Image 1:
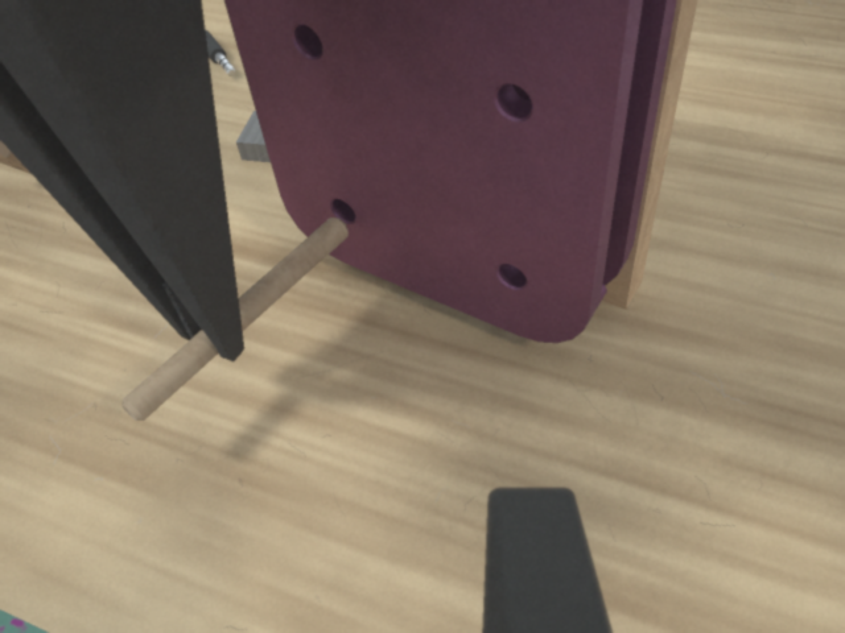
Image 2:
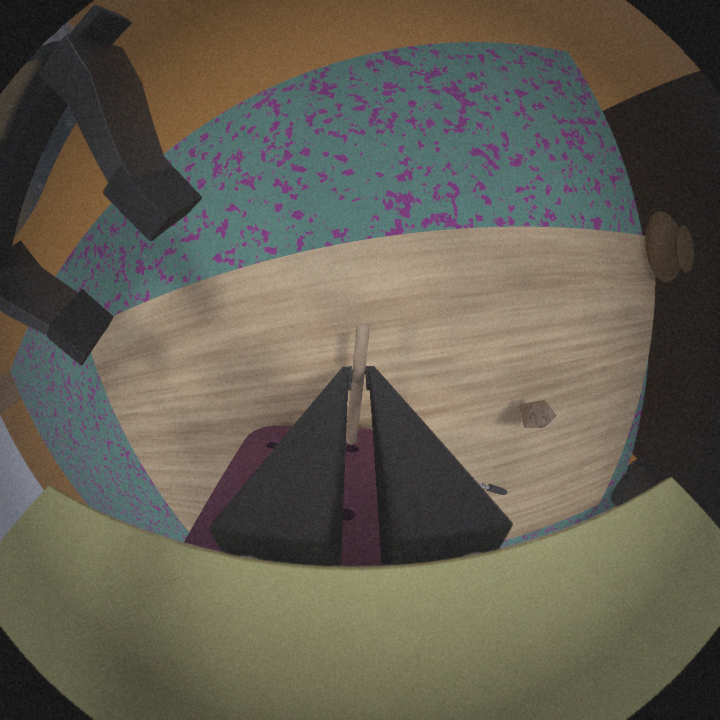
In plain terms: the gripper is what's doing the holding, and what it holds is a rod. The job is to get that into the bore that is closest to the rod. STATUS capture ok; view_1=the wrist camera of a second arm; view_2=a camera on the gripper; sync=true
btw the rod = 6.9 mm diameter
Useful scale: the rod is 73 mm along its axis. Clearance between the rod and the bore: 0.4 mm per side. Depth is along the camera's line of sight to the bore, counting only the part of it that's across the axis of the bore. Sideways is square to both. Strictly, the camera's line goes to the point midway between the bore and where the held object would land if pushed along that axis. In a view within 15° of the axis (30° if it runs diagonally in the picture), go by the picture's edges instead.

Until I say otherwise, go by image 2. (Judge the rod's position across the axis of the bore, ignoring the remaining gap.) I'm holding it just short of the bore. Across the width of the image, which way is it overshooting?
To the left.
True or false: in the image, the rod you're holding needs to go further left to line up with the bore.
False
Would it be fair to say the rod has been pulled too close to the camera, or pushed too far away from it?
pushed
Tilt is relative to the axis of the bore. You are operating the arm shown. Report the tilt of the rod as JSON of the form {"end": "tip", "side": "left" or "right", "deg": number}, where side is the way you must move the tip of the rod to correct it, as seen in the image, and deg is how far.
{"end": "tip", "side": "right", "deg": 6}
